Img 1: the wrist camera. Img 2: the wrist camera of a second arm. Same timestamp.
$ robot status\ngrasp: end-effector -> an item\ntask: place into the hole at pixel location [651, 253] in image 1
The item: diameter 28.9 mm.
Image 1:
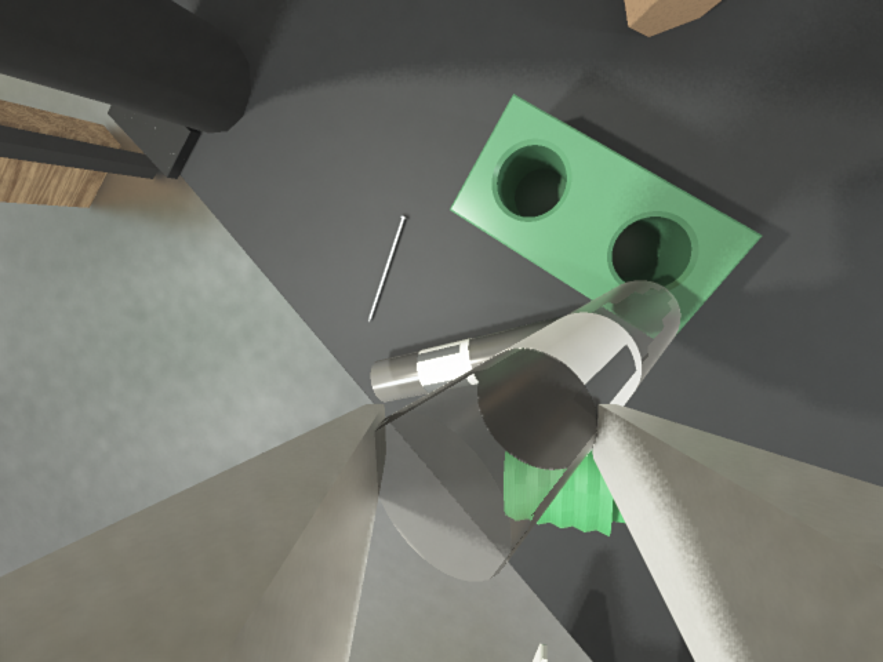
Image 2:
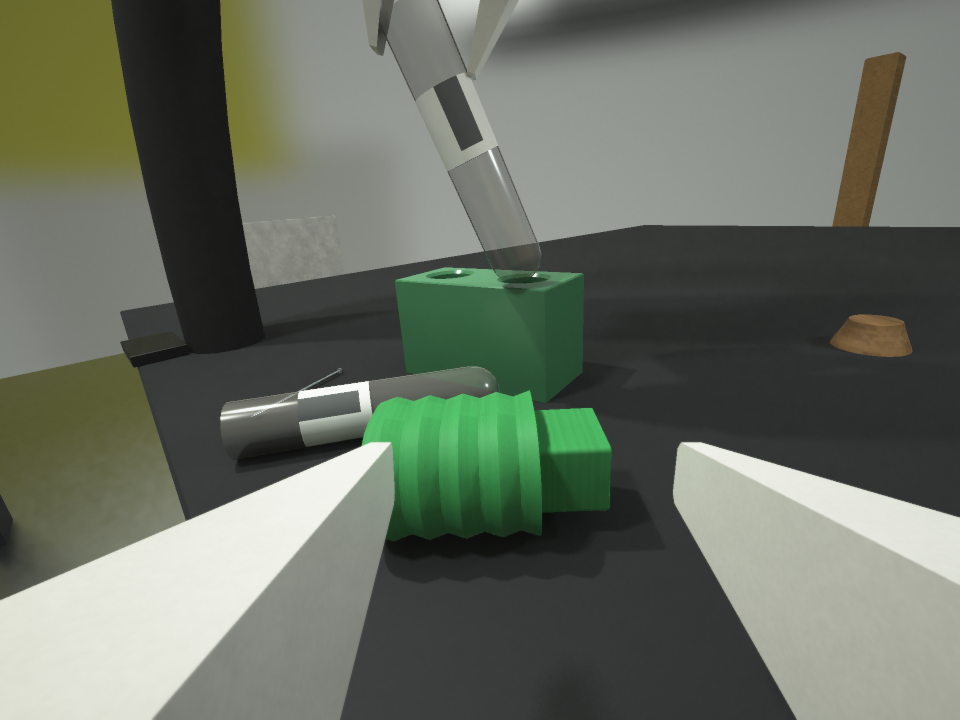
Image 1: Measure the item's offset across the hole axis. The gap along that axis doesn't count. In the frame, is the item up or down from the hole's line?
It's down from the line in the frame.
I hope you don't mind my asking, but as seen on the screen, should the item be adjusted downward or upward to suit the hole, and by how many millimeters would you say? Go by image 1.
Upward, 22.7 mm
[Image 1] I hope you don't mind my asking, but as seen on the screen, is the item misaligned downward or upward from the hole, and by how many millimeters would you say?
Downward, 22.7 mm
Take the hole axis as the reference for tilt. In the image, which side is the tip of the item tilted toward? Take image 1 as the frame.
Right
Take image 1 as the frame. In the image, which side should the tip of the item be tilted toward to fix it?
Left
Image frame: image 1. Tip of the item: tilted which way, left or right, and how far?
21.3° to the right
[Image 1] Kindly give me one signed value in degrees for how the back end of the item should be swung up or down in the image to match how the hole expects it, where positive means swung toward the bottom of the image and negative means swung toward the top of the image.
-4.8°
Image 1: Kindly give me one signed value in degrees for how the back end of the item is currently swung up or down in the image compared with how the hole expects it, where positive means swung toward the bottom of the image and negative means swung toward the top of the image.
+4.8°
